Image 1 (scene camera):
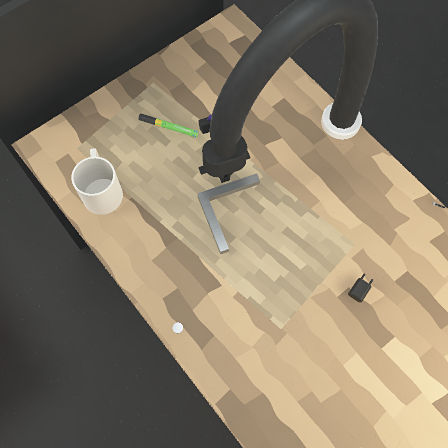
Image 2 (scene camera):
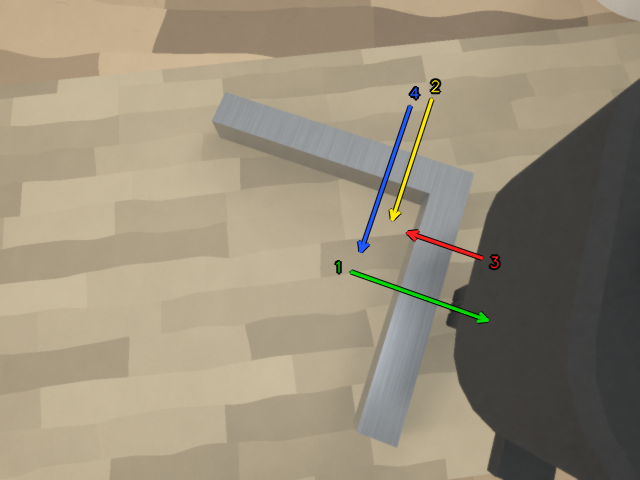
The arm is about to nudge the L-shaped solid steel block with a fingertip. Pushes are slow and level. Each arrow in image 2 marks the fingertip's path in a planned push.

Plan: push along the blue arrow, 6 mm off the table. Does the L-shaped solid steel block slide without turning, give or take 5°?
Yes.
